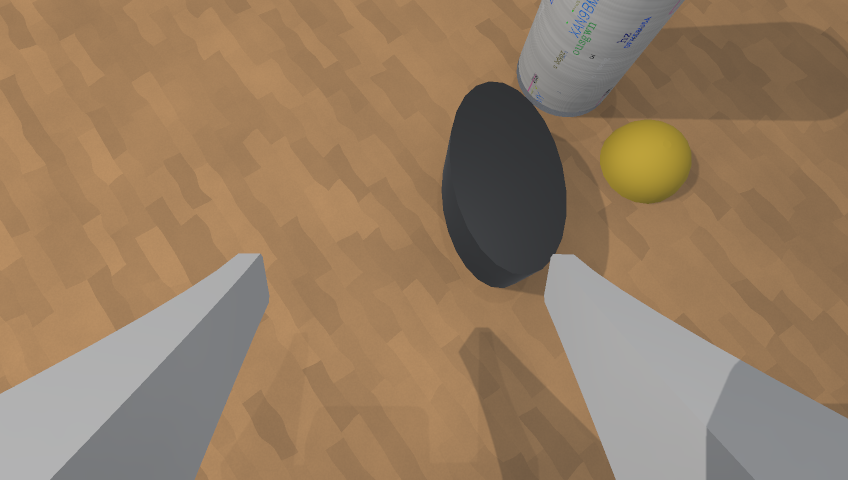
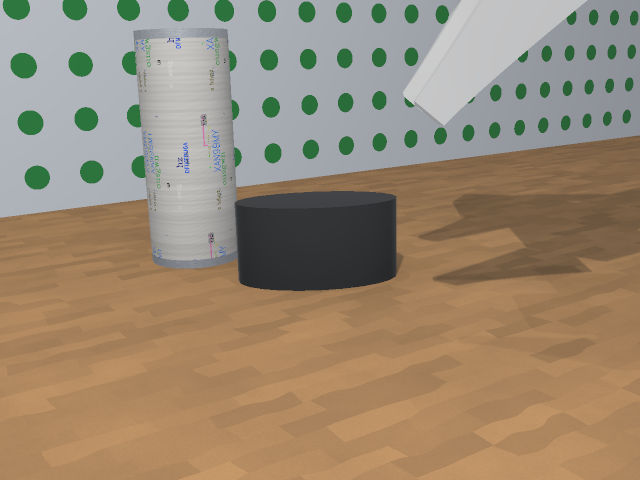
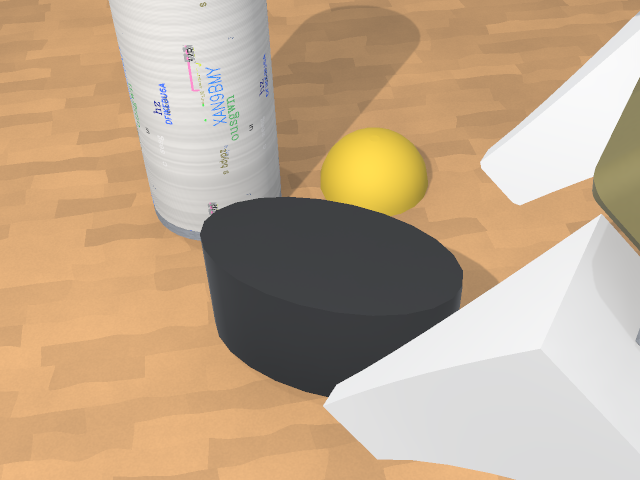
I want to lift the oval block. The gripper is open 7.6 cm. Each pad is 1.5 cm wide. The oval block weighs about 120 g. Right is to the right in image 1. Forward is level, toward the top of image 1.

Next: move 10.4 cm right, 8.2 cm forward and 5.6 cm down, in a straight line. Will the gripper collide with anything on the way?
Yes.

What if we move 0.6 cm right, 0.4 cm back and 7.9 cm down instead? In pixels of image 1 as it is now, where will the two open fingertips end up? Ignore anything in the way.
(337, 312) and (505, 311)

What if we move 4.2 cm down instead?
(304, 293) and (510, 293)
